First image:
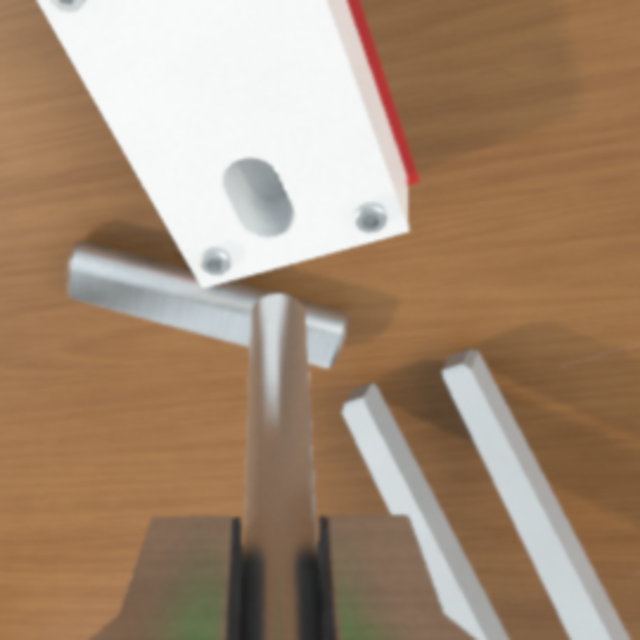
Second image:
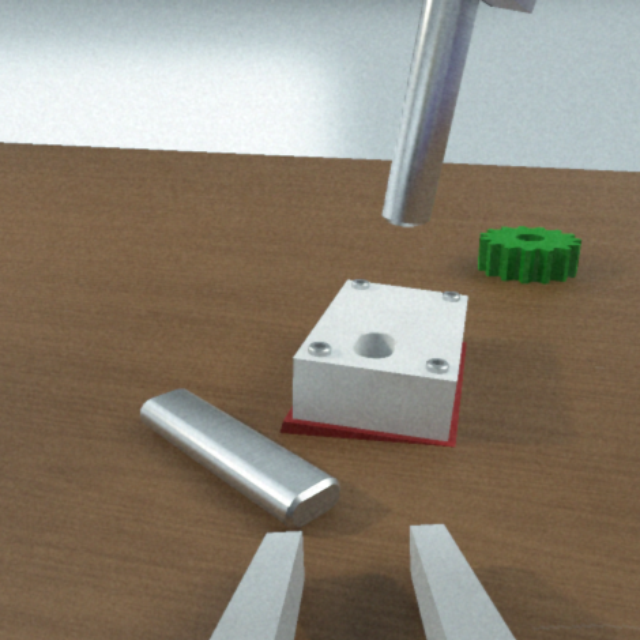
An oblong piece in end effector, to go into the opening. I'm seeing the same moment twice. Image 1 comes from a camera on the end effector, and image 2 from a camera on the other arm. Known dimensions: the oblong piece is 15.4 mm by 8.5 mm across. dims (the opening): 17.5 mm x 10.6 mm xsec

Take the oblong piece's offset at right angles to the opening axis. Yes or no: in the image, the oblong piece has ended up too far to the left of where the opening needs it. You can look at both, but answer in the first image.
No

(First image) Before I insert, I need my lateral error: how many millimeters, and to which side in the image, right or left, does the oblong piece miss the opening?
6.2 mm, right

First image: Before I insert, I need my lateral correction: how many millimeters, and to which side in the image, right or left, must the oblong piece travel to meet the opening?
6.2 mm, left

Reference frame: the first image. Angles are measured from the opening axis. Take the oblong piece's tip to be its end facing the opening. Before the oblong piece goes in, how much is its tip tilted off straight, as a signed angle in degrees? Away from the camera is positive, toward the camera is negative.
+6°

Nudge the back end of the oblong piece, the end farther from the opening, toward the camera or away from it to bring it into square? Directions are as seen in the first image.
Away from it

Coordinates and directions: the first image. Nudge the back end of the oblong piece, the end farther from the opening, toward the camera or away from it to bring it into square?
Away from it

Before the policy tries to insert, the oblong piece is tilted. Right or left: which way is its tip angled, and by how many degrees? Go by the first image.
Left, 4 degrees

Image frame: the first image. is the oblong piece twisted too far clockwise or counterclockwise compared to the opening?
clockwise
